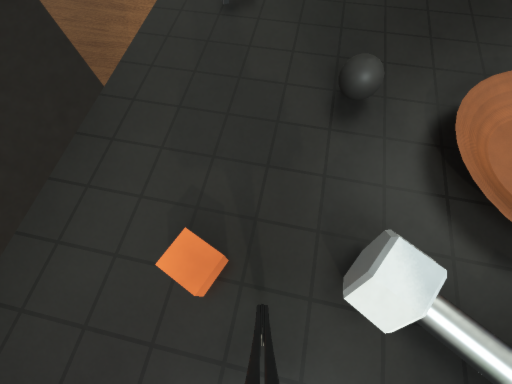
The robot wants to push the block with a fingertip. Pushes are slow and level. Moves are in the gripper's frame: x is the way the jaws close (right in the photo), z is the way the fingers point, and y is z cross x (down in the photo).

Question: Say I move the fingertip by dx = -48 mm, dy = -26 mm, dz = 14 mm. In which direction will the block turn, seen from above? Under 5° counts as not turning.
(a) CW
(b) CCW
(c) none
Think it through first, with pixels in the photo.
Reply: The push goes from (262, 309) to (200, 266).
In the photo, it goes mostly left.
The center of mass is at (194, 262).
The push's line passes through the center of mass.
Pushing left, through the center of mass, slides it with almost no turn.
Answer: c

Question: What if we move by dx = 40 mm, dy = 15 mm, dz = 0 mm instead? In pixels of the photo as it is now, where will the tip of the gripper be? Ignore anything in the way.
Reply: (318, 330)

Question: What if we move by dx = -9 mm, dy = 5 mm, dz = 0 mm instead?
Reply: (250, 315)

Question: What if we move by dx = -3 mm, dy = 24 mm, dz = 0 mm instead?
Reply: (257, 340)

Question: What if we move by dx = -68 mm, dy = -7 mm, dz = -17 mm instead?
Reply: (158, 311)

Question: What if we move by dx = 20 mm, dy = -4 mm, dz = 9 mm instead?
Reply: (288, 298)

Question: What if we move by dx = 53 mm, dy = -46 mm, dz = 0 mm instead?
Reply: (339, 247)

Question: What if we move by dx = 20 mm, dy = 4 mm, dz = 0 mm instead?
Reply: (290, 315)
